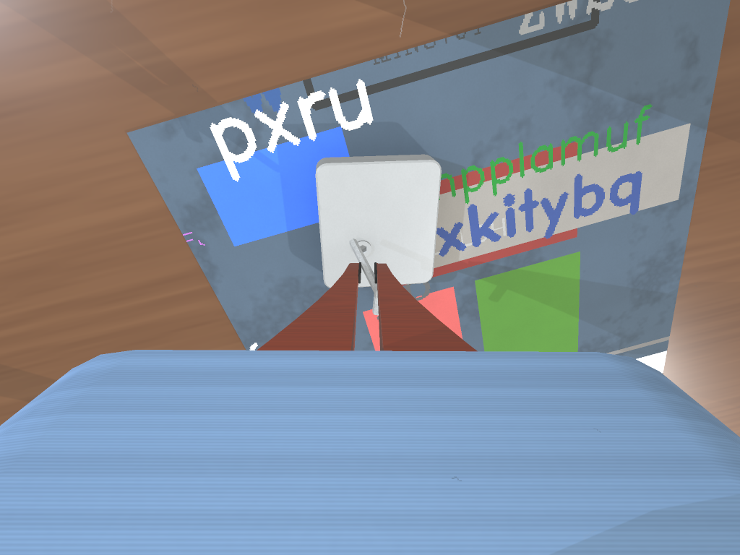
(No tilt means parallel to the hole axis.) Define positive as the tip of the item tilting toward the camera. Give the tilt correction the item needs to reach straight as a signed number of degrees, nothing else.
-17
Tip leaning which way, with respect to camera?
Toward the camera.
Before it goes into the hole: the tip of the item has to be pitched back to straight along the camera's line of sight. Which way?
Away from the lens
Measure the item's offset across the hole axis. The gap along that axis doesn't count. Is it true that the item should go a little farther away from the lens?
Yes
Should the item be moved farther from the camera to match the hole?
Yes
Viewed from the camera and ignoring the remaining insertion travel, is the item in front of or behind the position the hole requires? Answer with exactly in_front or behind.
in_front
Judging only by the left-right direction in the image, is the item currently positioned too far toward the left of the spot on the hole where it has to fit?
Yes
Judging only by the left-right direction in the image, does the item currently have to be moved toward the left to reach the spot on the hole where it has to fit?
No
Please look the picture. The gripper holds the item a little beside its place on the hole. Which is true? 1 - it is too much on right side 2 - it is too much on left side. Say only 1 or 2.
2
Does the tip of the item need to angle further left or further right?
Further right
